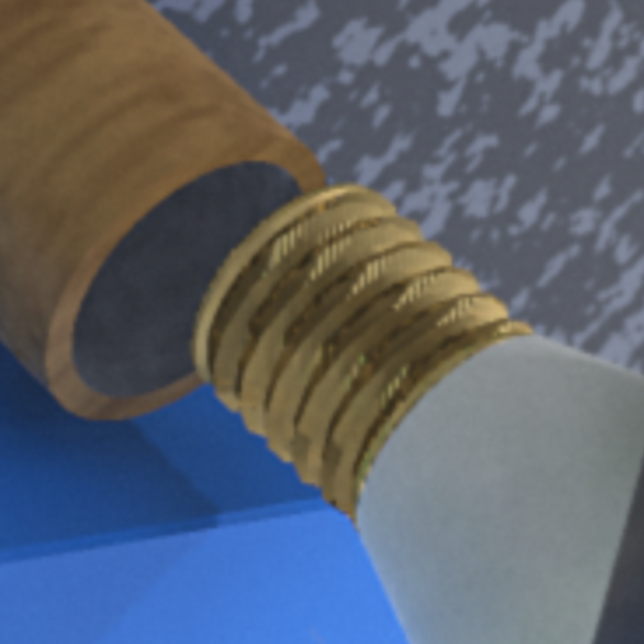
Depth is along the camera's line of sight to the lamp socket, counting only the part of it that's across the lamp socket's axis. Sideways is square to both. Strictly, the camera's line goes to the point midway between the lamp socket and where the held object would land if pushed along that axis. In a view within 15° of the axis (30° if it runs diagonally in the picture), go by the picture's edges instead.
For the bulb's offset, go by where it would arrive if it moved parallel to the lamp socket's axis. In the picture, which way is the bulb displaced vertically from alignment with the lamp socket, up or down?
Up
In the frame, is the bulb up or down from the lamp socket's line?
It's up from the line in the frame.
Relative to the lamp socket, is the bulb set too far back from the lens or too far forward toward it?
Too far back from the lens, 6.9 mm.
